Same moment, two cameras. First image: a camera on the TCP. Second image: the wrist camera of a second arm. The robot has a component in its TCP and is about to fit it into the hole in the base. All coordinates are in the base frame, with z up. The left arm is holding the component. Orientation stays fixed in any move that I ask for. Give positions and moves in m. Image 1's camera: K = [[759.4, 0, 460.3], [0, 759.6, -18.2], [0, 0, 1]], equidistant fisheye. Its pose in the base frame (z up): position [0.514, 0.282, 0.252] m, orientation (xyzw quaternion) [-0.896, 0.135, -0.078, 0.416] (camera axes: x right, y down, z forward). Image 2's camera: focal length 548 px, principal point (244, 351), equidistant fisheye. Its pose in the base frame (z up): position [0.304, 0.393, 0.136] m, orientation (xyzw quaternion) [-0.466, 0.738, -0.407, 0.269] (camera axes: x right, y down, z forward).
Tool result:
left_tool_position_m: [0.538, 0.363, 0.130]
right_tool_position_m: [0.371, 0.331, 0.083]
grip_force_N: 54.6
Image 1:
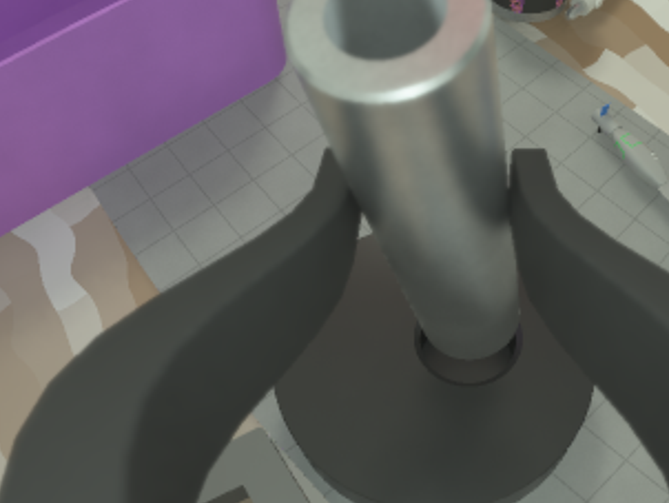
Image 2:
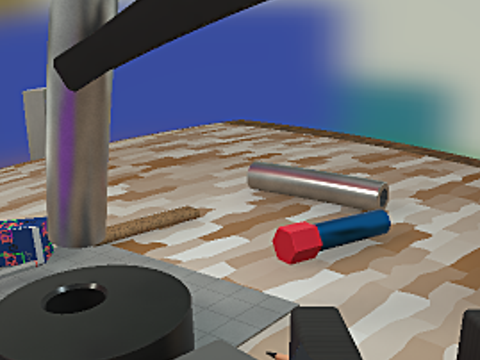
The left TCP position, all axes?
[0.538, 0.363, 0.130]
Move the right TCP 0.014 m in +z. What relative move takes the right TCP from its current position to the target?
[0.000, 0.000, 0.014]
